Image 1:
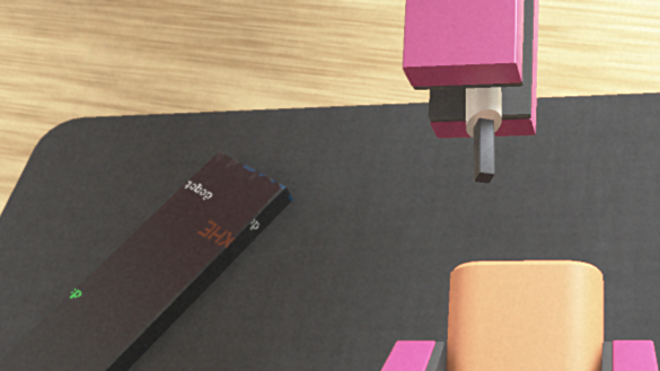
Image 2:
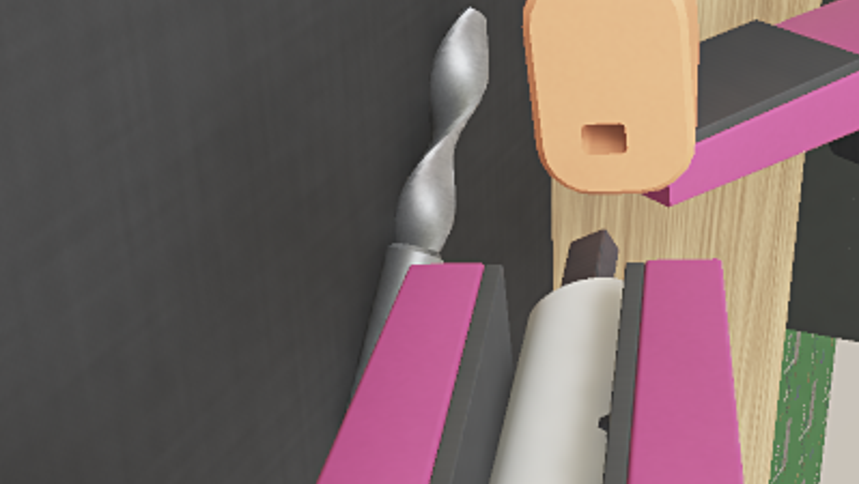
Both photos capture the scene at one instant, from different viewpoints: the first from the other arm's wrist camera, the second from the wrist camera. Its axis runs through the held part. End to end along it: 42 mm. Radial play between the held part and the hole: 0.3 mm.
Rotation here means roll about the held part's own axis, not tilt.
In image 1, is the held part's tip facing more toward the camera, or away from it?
toward

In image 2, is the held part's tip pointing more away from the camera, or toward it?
away

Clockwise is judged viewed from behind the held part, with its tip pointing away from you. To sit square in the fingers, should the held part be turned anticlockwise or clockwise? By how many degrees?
clockwise, 25°

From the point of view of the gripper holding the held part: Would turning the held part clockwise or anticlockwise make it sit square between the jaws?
clockwise
